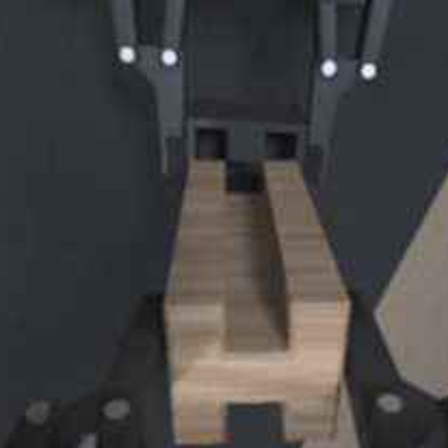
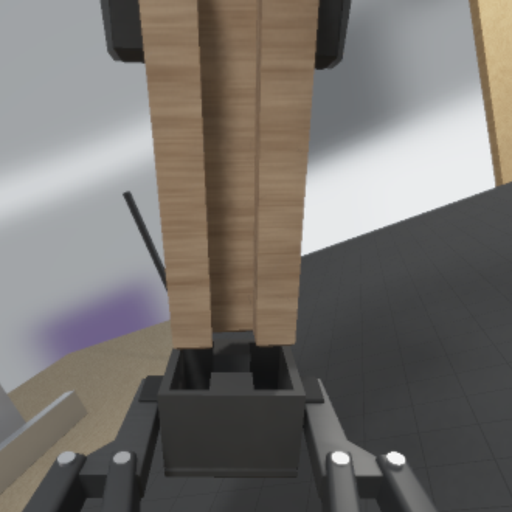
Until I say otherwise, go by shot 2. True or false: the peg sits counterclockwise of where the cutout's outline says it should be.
True.
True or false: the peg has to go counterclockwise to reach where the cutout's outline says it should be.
False.
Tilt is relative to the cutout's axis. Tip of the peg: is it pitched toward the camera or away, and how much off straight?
Away, 3°
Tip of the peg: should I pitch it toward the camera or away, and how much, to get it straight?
Toward, 3°
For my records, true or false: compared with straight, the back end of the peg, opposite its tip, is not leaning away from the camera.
True
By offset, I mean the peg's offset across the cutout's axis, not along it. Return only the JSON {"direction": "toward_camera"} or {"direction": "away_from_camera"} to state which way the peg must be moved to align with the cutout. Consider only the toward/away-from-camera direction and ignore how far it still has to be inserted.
{"direction": "toward_camera"}
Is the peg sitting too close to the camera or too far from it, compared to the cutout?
Too far
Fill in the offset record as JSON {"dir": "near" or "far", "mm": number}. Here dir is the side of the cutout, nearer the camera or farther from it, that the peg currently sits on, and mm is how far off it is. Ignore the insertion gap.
{"dir": "far", "mm": 8.3}
